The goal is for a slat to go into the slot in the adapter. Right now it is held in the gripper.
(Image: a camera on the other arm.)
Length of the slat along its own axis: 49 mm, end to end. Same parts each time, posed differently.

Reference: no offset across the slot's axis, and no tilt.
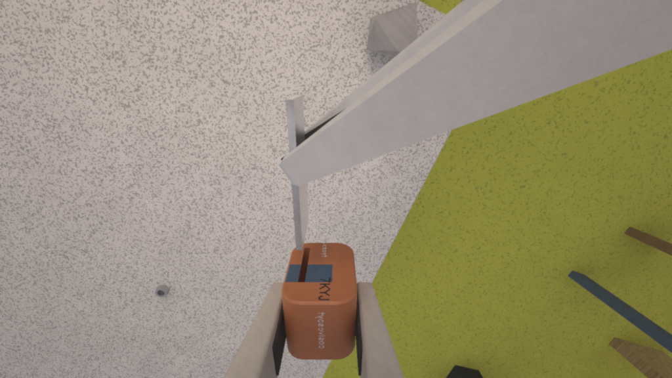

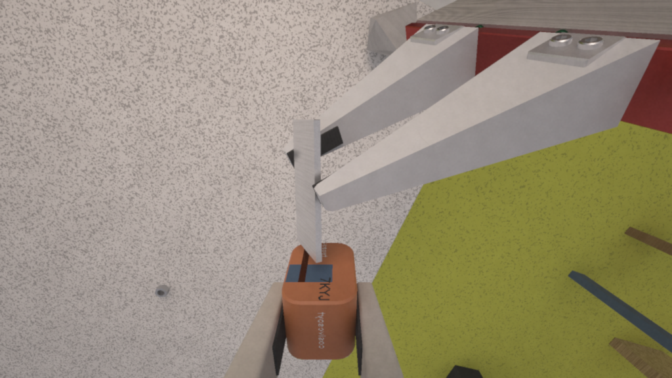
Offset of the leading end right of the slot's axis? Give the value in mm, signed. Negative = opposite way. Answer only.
1.7
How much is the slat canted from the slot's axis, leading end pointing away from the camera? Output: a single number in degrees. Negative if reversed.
-8
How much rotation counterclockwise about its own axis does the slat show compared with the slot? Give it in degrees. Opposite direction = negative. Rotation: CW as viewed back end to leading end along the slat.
27
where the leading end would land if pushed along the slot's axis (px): (309, 263)

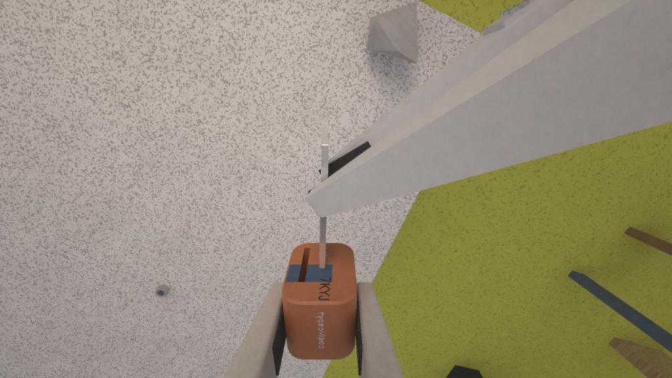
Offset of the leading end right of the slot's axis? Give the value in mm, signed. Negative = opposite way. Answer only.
7.2
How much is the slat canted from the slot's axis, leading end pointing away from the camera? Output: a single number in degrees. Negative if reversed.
4
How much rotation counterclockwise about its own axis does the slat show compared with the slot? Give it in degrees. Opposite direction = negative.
3
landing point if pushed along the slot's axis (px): (322, 252)

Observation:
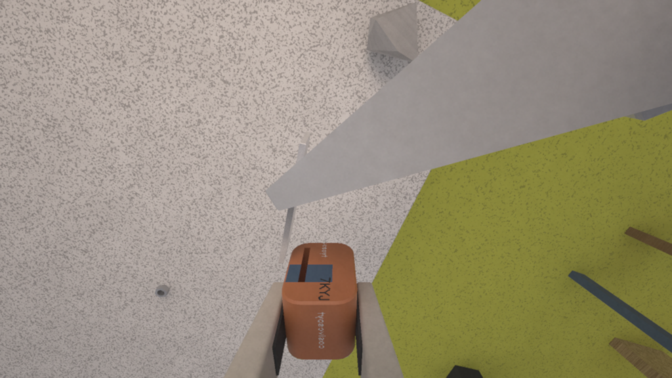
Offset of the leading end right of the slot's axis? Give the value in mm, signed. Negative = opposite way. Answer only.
-7.4
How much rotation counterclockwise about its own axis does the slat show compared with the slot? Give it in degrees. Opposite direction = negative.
1
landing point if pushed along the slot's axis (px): (285, 248)

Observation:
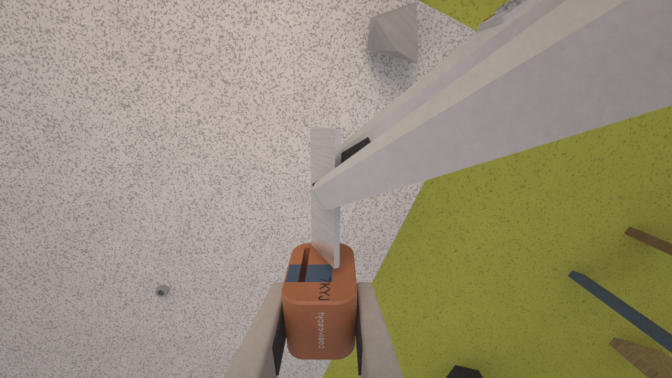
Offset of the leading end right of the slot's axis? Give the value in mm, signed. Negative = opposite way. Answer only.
7.8
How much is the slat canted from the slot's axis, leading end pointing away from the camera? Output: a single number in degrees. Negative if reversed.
-8
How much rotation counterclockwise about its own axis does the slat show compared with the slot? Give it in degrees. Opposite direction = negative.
28
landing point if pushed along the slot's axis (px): (324, 263)

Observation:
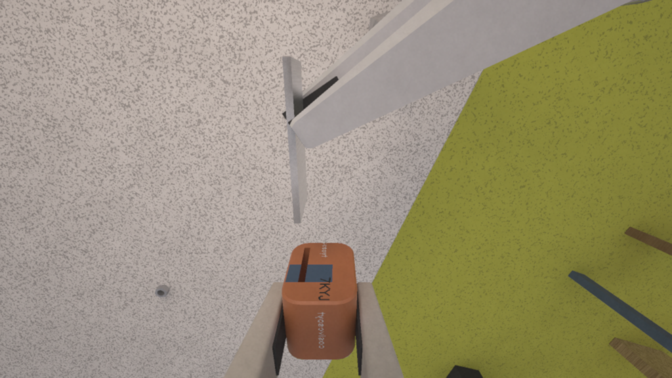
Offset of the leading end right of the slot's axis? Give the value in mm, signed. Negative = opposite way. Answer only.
-0.1
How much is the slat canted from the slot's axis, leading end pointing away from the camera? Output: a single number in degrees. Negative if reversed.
0
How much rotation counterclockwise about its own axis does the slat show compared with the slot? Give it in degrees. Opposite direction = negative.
0
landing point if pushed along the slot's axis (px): (304, 263)

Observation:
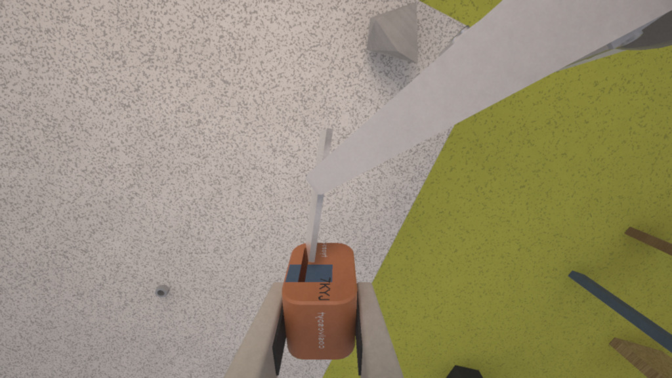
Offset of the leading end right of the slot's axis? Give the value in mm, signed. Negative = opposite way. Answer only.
2.2
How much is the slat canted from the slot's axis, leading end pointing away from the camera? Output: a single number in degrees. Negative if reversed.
-13
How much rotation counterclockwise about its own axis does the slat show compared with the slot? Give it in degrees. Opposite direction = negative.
9
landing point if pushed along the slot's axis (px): (309, 256)

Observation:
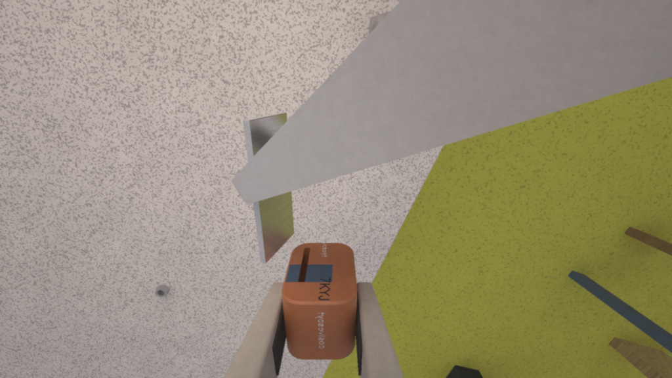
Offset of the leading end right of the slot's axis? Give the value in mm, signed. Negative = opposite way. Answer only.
-9.4
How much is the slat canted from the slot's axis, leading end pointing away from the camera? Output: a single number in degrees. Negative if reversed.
0
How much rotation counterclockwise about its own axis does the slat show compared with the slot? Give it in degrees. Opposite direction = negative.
-20
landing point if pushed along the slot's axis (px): (280, 263)
